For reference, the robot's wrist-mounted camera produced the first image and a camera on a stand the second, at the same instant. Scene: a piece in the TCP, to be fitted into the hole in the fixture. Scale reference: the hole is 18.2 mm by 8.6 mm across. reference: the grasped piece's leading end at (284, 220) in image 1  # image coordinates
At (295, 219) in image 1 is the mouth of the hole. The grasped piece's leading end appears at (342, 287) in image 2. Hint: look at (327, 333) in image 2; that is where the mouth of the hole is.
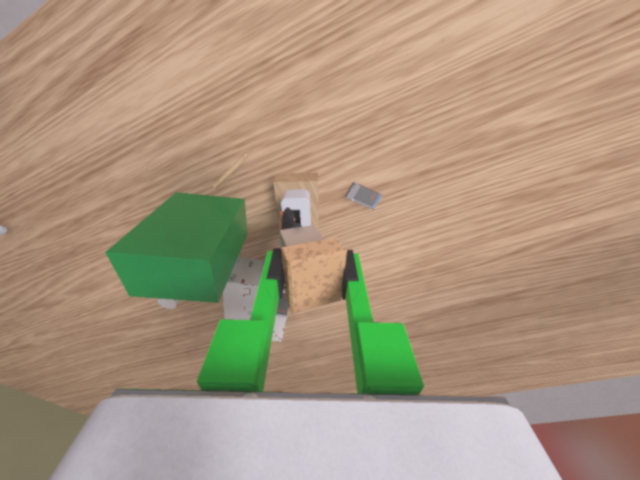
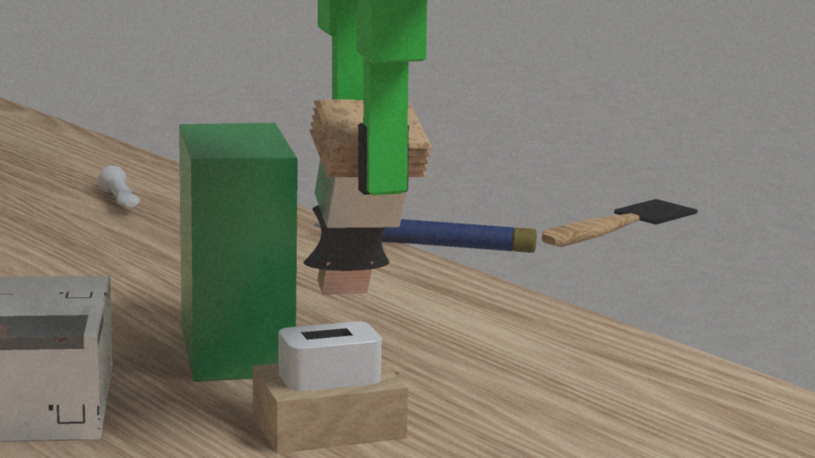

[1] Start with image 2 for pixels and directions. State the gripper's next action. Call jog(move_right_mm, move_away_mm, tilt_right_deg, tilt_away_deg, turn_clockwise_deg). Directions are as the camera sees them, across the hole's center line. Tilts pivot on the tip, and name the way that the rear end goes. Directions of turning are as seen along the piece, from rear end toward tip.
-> jog(-5.3, -8.7, -8, 19, -3)
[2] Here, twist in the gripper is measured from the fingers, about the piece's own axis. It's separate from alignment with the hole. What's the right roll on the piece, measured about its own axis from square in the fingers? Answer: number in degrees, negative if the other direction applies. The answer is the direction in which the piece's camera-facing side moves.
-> 0
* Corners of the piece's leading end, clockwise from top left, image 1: (278, 211), (289, 210), (290, 229), (280, 231)
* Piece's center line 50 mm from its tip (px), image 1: (304, 258)
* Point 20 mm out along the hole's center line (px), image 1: (293, 232)
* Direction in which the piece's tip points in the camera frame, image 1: [-0.33, -0.52, 0.78]
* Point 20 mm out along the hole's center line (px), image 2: (327, 282)
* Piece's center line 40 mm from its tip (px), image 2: (358, 200)
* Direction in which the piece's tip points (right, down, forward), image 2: [-0.17, 0.81, 0.56]
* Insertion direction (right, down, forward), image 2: [-0.03, 0.96, 0.28]
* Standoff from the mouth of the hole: 15.2 mm
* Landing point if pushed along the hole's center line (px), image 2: (341, 326)
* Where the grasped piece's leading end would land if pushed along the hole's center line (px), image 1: (286, 211)
